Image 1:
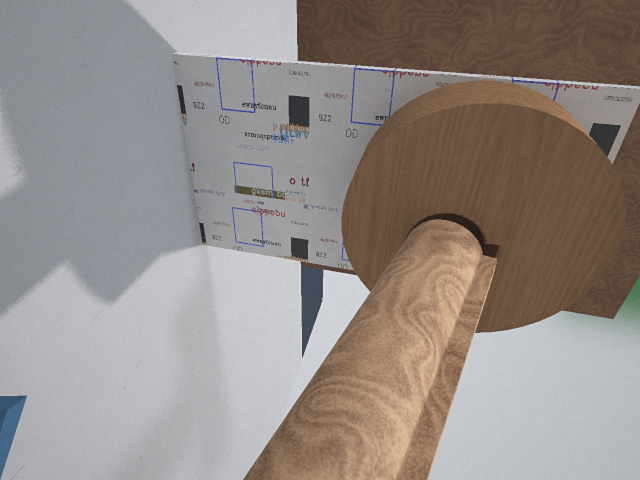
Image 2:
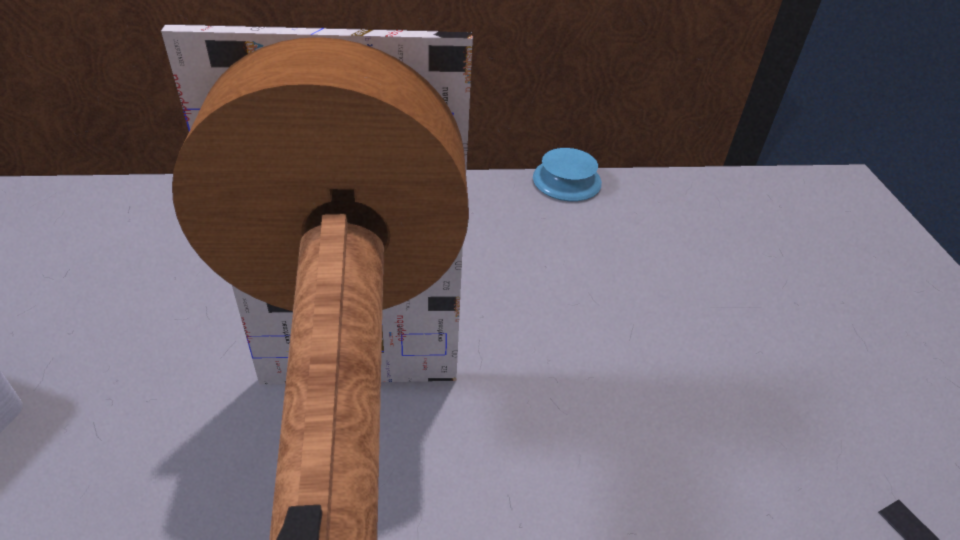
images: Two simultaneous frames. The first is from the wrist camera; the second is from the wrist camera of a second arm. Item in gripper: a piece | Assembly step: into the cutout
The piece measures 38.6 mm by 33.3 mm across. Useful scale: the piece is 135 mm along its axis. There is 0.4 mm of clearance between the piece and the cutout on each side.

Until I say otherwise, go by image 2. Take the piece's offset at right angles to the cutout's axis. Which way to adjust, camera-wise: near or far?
Near.

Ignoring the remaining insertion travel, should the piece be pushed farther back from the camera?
No.

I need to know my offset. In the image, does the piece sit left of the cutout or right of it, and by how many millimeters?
Left of it, 0.9 mm

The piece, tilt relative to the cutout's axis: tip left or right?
left

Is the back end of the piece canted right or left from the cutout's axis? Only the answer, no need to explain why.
right

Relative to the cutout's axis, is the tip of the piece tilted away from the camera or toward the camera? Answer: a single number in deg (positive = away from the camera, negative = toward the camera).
-14

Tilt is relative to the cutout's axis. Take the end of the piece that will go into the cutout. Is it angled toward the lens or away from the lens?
Toward the lens

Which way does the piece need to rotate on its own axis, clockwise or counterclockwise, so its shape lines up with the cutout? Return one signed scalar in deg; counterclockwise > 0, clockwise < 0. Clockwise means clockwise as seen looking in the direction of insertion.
-2

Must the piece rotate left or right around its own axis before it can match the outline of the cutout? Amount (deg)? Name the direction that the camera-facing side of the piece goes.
right, 2°
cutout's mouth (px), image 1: [444, 247]
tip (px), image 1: [443, 252]
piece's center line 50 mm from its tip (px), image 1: [406, 323]
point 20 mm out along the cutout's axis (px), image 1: [445, 273]
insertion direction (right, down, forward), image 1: [0.24, -0.53, 0.81]
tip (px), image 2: [342, 245]
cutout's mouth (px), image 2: [346, 235]
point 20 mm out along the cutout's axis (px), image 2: [342, 267]
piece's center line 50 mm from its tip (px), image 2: [335, 358]
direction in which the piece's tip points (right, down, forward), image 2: [-0.06, -0.84, 0.53]
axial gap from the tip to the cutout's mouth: 5.9 mm
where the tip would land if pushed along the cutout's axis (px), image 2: [343, 236]
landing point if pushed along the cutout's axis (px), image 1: [443, 245]
